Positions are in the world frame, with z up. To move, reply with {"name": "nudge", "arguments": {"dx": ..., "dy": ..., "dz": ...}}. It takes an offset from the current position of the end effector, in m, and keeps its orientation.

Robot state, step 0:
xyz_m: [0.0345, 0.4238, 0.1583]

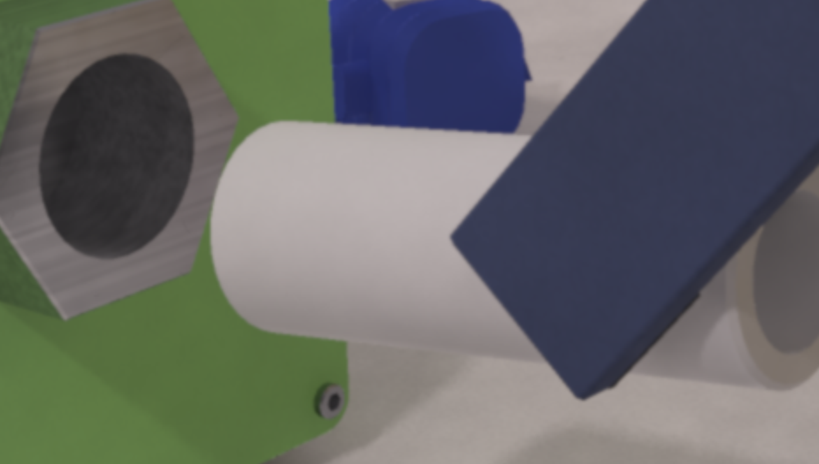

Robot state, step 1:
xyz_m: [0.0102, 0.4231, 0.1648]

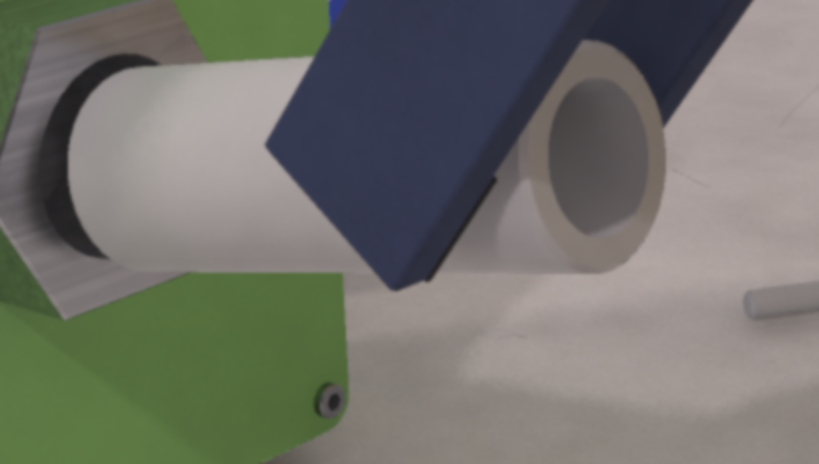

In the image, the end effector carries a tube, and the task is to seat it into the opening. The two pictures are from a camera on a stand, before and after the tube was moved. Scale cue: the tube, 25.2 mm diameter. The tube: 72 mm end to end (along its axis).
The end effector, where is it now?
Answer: [0.0102, 0.4231, 0.1648]

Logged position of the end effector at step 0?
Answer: [0.0345, 0.4238, 0.1583]
